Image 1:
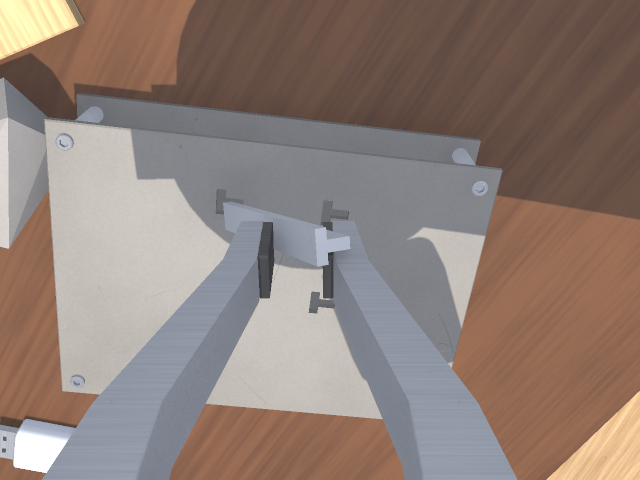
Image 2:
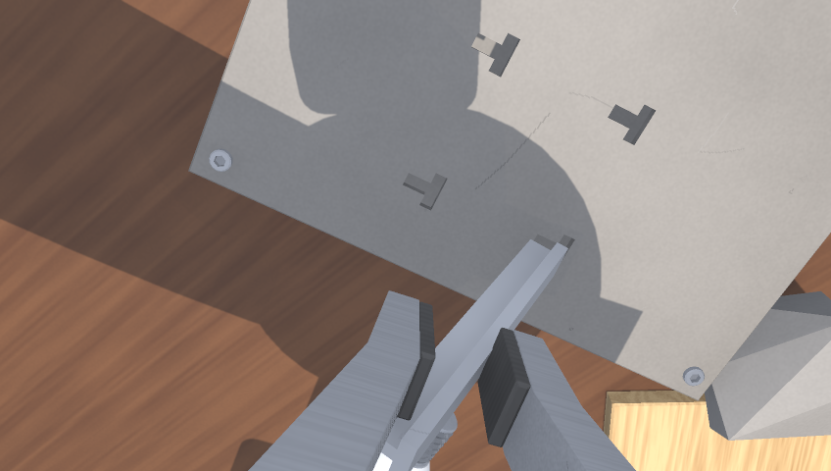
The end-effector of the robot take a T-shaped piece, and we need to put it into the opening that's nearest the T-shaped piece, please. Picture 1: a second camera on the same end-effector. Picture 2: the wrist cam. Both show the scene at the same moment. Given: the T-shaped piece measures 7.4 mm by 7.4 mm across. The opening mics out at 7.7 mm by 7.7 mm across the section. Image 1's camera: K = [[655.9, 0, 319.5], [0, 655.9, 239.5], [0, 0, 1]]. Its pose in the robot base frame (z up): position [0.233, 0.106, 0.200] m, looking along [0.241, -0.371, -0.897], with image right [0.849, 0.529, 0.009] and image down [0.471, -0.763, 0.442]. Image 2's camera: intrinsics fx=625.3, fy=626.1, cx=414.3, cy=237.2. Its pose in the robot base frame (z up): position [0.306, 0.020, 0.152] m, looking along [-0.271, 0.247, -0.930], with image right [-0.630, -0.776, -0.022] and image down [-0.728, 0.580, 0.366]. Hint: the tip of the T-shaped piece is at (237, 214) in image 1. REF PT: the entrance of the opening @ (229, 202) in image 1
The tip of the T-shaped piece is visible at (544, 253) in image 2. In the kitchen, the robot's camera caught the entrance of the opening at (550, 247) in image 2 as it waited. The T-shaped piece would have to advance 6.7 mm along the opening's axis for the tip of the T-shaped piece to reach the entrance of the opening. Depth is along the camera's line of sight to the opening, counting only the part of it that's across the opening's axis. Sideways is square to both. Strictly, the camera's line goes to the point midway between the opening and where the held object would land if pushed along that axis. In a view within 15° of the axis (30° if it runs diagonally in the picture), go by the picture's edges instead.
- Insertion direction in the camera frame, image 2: [0.02, -0.37, 0.93]
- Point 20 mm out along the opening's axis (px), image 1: (220, 233)
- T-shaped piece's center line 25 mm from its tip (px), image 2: (492, 317)
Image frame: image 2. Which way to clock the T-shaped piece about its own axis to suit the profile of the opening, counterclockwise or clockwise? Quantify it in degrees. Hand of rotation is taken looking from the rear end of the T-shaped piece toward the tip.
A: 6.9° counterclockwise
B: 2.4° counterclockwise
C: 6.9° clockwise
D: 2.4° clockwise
C
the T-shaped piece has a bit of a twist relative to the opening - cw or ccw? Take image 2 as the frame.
ccw
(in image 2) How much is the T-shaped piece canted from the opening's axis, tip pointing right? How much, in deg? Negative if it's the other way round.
29.4
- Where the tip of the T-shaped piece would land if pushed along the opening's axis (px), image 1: (239, 204)
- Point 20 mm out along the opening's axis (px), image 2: (569, 289)
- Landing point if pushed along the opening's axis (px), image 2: (539, 240)
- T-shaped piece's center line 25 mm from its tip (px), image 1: (270, 225)
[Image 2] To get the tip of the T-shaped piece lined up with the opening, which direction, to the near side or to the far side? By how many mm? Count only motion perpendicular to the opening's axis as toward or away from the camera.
2.4 mm to the far side
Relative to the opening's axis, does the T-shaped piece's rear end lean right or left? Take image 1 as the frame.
Right
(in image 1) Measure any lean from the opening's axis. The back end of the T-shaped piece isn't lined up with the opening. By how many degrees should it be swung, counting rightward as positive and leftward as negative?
-19.0°
